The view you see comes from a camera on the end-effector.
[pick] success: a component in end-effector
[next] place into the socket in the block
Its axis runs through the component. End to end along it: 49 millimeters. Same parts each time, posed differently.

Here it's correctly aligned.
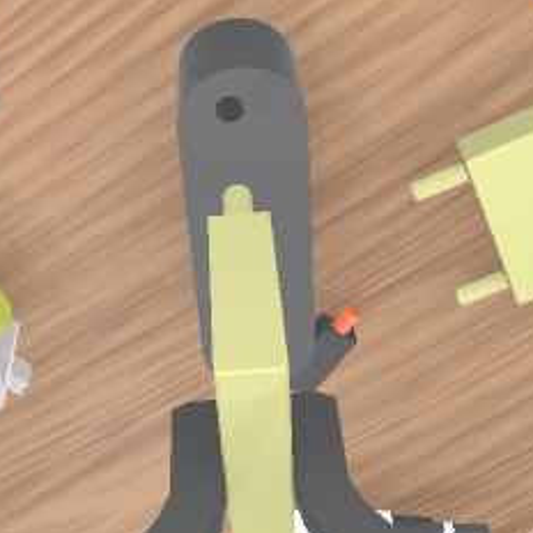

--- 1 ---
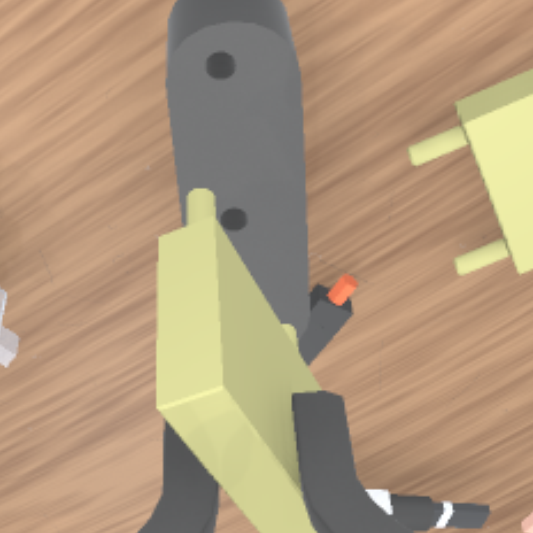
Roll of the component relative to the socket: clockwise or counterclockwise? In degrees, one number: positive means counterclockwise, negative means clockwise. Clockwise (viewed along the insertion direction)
21
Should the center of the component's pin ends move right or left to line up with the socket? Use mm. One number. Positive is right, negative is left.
-1
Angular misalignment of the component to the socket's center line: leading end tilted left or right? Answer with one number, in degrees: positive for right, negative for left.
0
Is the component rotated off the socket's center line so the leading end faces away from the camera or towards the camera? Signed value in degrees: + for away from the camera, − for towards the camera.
-3
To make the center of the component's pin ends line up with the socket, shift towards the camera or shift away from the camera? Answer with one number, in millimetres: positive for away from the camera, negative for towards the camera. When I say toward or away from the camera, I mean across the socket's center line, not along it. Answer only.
-8
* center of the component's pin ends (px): (244, 267)
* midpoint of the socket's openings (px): (227, 146)
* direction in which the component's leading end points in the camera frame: [-0.01, -0.53, 0.85]
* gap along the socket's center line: 29 mm

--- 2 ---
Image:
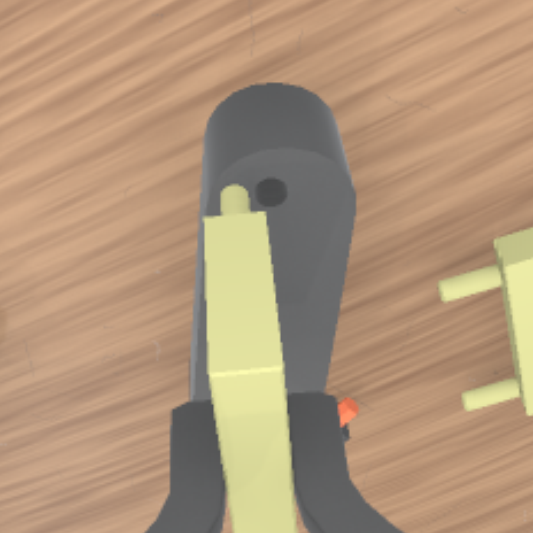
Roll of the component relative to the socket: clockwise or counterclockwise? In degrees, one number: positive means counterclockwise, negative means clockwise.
10
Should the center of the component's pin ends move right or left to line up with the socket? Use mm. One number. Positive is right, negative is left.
3
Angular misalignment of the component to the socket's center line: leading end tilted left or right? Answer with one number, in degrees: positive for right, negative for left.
0
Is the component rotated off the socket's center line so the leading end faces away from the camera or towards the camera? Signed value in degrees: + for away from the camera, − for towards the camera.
0
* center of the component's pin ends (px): (243, 277)
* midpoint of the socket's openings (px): (262, 275)
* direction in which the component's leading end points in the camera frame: [0.00, -0.47, 0.88]
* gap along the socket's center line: 0 mm

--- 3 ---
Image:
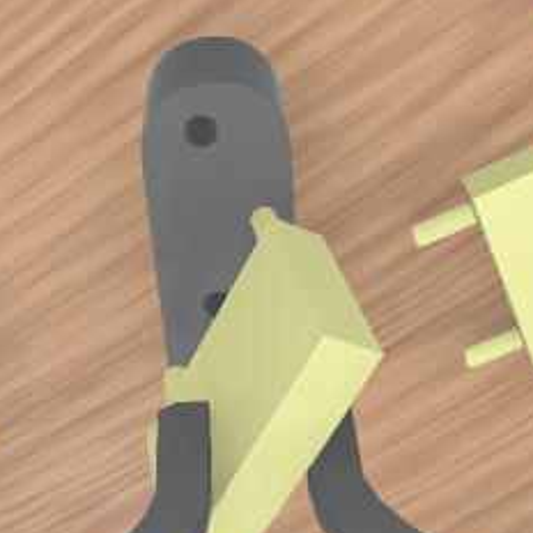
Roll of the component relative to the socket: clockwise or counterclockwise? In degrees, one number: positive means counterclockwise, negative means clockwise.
-31
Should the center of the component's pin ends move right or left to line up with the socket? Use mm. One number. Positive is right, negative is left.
-1
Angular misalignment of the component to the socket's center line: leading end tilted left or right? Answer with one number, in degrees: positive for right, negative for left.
-7
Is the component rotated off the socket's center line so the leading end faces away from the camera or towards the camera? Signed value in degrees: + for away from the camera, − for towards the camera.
2
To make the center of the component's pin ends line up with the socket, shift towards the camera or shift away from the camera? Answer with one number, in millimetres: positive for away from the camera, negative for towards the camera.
-13
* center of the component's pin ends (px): (218, 299)
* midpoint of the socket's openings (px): (210, 222)
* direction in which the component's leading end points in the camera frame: [-0.12, -0.34, 0.93]
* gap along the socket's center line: 5 mm

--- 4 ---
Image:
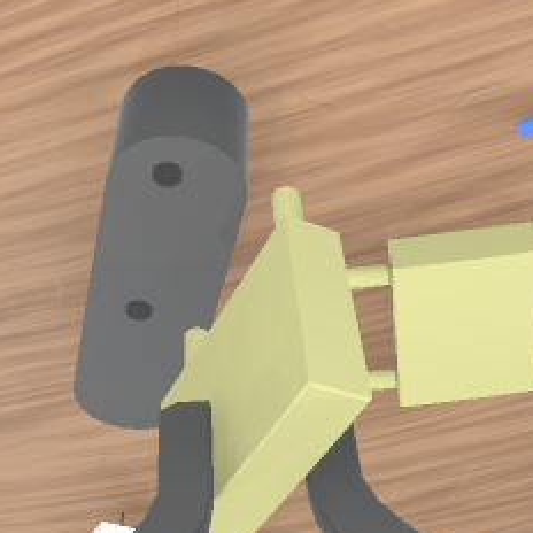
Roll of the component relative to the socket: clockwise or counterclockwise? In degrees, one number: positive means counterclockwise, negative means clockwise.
-14
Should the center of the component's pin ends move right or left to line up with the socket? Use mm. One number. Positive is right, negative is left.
-16
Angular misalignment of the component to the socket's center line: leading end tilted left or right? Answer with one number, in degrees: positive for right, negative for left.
-4
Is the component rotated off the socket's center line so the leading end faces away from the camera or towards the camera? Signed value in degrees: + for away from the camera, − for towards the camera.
2
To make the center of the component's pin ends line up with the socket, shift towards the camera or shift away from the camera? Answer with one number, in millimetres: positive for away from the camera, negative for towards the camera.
6
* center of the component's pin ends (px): (238, 269)
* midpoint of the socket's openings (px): (152, 247)
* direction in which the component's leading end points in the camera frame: [-0.01, -0.52, 0.85]
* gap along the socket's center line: 11 mm

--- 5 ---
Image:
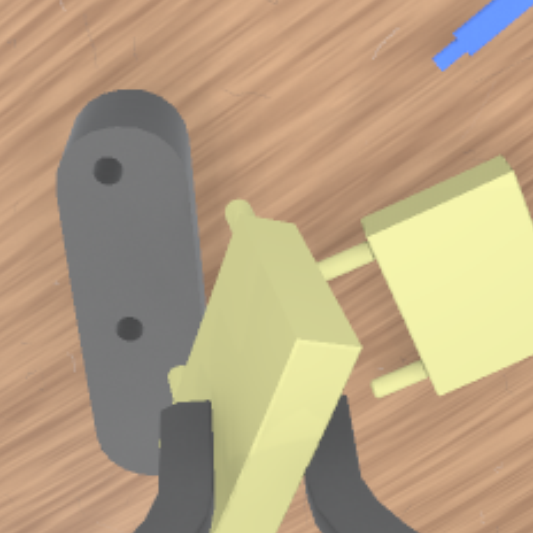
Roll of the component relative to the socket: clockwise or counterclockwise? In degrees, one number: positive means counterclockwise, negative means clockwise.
-22
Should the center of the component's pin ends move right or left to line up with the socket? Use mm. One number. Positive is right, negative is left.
-17
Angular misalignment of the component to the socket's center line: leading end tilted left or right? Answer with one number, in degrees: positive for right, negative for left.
-11
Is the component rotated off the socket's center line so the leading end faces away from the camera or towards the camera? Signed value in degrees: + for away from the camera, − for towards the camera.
-3
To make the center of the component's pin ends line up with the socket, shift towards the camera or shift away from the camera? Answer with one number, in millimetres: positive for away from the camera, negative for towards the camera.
3
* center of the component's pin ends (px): (207, 295)
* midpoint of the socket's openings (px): (119, 253)
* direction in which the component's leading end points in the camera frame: [-0.16, -0.36, 0.92]
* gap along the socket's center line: 20 mm
